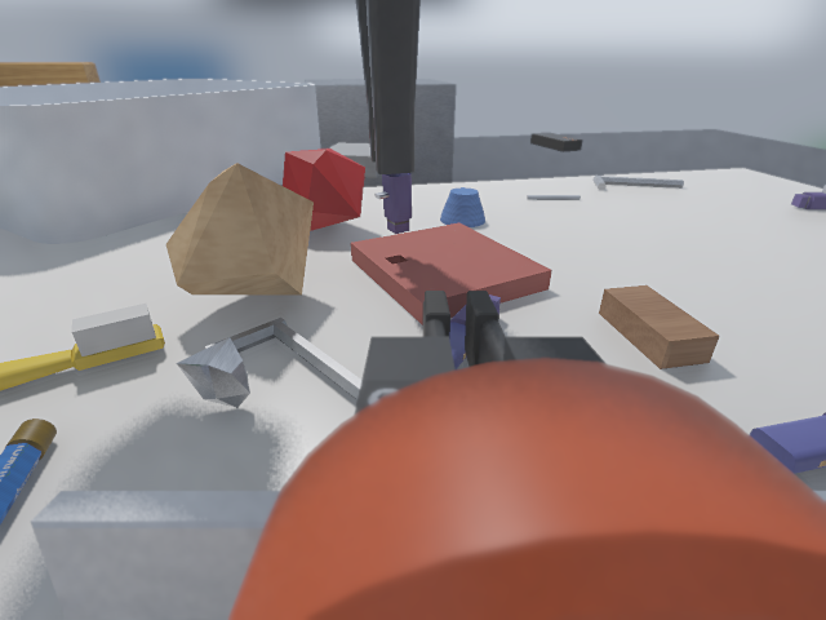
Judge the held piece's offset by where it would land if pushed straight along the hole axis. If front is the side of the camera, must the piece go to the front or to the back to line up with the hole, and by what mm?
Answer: To the front, 5.4 mm.

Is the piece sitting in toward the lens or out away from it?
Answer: out

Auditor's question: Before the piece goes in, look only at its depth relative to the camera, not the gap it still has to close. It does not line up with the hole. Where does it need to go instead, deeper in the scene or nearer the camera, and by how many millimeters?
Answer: Nearer the camera, 5.4 mm

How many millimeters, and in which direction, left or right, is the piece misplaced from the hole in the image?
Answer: 1.1 mm, right

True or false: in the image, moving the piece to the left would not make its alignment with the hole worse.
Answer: True
